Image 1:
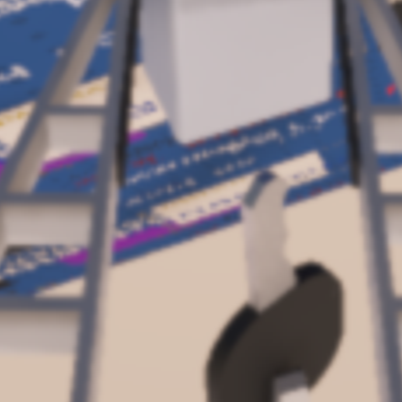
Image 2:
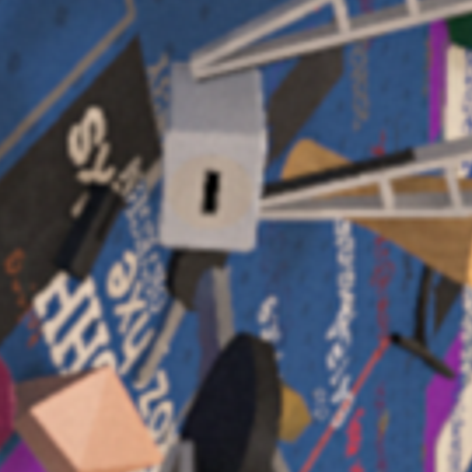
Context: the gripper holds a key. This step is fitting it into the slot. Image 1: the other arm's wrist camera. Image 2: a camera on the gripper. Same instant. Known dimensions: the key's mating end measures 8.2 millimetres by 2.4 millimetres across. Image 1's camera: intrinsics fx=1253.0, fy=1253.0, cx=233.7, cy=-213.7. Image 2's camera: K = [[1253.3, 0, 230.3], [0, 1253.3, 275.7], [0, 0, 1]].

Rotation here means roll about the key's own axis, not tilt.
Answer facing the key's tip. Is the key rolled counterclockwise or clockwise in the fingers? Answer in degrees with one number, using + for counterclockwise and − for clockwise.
25.1

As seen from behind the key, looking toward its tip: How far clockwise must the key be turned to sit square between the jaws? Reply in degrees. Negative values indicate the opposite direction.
-25.1
